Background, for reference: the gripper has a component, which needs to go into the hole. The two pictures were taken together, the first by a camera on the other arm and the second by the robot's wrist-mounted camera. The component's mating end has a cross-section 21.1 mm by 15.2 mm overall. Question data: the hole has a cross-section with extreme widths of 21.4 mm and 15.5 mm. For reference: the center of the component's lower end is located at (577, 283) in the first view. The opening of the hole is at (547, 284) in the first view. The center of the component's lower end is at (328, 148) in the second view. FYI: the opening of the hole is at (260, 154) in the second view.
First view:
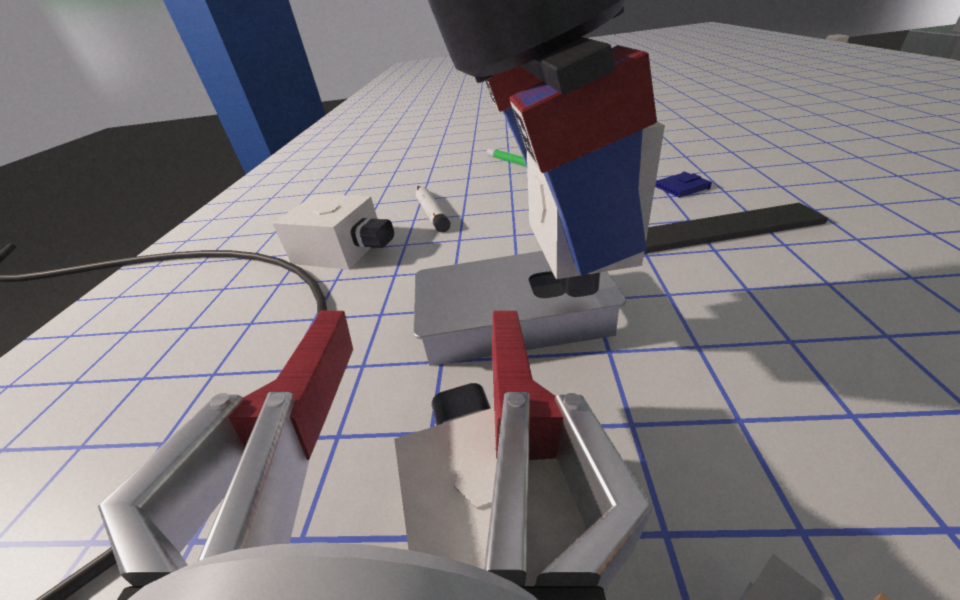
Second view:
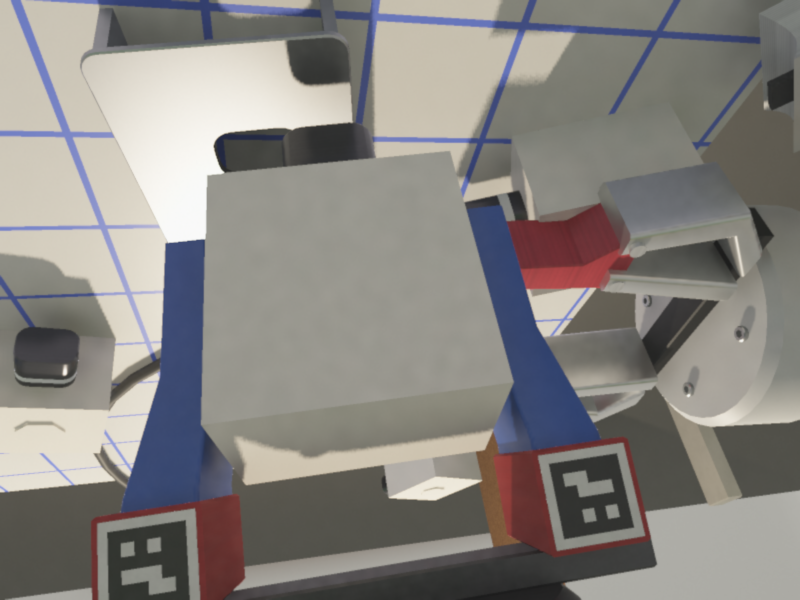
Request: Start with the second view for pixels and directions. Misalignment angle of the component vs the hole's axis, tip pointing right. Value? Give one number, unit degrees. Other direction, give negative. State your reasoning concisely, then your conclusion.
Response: Tip at (328, 148)
50 mm back along its center line: (351, 331)
If it were straight, that would be at (351, 332)
The difference has a component of 0.9 px left
At about 5.16 px/mm, that's 0.9 / 5.16 = 0.2 mm
Its back end leans asin(0.2 / 50) = 0° that way
So: 0
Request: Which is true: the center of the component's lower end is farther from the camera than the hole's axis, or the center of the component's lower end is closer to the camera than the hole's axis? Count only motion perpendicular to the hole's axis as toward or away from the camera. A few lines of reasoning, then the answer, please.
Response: The second view: tip at (328, 148), hole at (260, 154)
The first view: tip at (577, 283), hole at (547, 284)
Let g be the gap along the axis, d the offset away from the second view's camera, and s the offset to the right in the second view
s ≈ 16.5 mm
In the second view it looks -1.4 mm out along the axis: 0.7 g + 0.71 d - 0.05 s = -1.4
In the first view it looks 13.8 mm across the axis (right is positive): -0.99 d + 0.17 s = 13.8
Solving: g = 10.4 mm, d = -11.1 mm
So: closer
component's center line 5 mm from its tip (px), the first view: (578, 274)
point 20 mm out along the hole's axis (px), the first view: (546, 250)
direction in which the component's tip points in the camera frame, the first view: [0.11, 0.79, 0.60]
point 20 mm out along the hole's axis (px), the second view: (263, 214)
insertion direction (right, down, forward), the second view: [-0.15, -0.84, 0.51]
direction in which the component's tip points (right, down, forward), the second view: [-0.15, -0.84, 0.52]
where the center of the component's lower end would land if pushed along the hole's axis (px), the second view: (324, 117)
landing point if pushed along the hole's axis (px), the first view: (576, 301)
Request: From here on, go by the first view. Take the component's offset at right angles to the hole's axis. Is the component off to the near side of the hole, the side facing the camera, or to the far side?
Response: near
